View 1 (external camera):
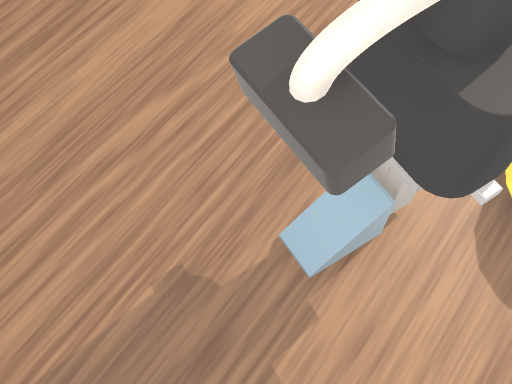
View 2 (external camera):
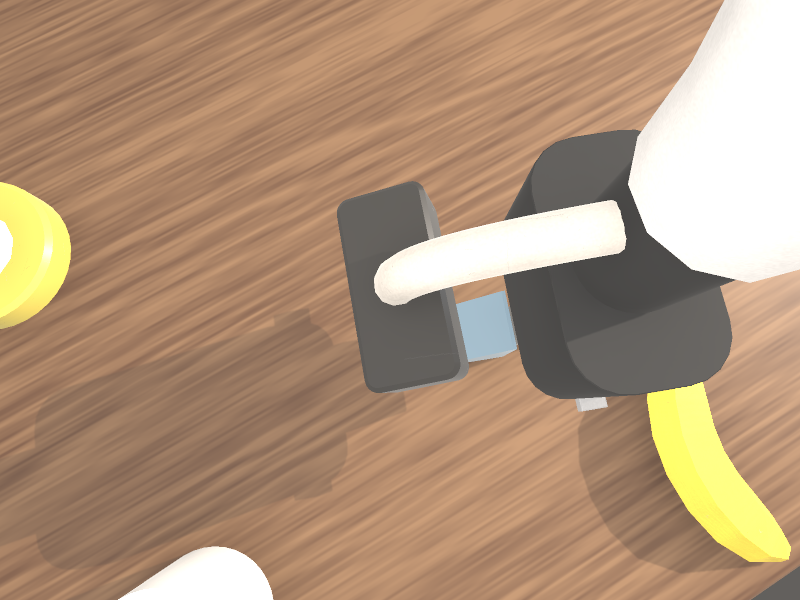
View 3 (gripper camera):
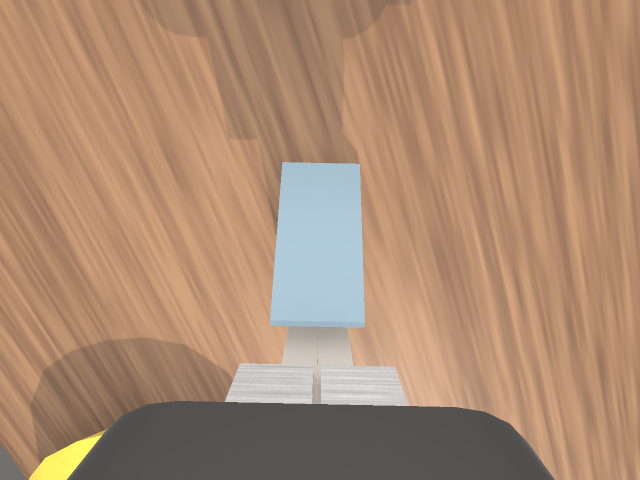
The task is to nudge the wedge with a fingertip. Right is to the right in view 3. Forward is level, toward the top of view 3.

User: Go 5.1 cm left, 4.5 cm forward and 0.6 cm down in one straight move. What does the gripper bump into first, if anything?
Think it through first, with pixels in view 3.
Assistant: Path of the gripper's tip: (318, 320) to (203, 221)
Height above the table: 0.6 cm to 0.0 cm
After 1.2 cm, a finger hits the wedge at (276, 305).
Answer: The wedge
